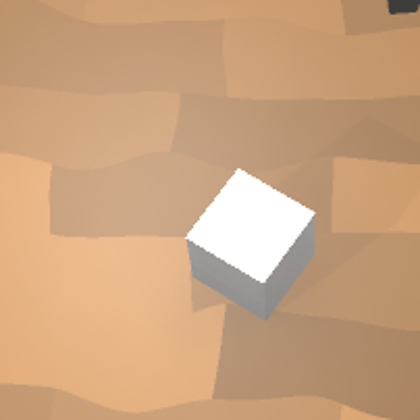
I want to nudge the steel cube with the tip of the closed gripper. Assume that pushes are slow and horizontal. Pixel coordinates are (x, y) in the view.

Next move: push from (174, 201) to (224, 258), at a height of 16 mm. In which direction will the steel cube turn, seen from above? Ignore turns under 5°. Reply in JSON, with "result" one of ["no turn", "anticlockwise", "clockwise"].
{"result": "anticlockwise"}
